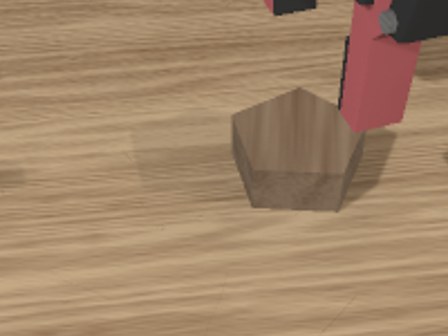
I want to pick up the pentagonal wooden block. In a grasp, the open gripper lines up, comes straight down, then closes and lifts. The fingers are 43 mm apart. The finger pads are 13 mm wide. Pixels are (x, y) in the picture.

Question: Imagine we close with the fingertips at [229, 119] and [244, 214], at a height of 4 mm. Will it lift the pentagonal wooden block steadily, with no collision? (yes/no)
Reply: yes
